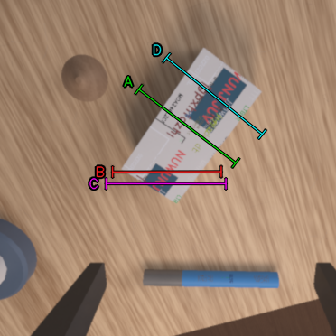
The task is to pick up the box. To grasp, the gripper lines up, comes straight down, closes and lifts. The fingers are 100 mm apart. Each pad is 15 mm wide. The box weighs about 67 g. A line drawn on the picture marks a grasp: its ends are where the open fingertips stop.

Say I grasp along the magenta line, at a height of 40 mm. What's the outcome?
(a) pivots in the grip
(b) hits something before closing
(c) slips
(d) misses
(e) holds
c
